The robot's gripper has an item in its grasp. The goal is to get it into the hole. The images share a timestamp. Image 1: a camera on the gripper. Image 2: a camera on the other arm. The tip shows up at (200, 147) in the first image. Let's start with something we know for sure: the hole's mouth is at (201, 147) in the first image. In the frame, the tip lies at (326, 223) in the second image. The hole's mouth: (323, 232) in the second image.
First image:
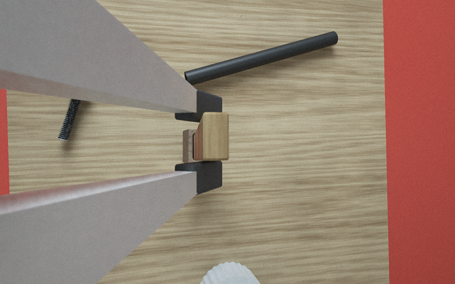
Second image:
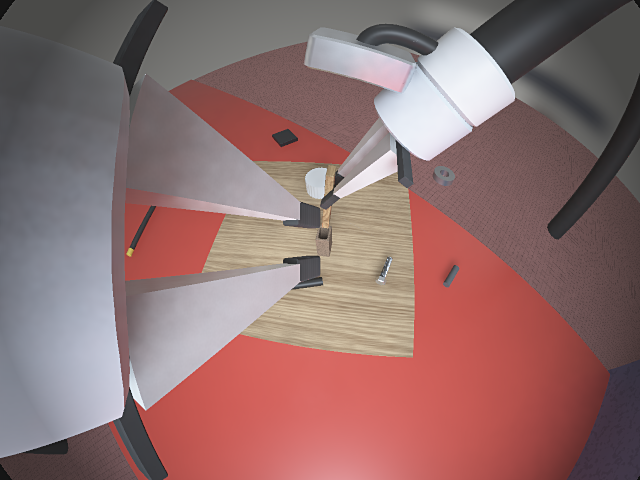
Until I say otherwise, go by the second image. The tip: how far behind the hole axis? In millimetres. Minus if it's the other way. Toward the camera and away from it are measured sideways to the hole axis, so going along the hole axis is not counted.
-0.9

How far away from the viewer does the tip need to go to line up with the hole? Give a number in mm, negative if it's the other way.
0.9

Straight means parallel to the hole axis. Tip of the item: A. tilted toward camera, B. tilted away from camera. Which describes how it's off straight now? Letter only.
B

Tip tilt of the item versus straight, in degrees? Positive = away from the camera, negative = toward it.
+4.5°
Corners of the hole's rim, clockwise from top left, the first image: (192, 133), (210, 133), (210, 161), (192, 161)
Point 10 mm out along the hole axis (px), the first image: (204, 147)
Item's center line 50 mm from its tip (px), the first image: (206, 143)
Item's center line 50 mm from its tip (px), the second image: (328, 197)
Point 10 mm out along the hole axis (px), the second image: (323, 228)
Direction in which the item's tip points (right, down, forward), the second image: [-0.04, 0.47, 0.88]
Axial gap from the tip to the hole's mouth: 21.0 mm
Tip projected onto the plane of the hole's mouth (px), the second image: (326, 233)
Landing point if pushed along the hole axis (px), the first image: (195, 147)

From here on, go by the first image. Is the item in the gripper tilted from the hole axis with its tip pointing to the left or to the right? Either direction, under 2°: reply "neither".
Right

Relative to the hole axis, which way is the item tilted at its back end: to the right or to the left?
Left
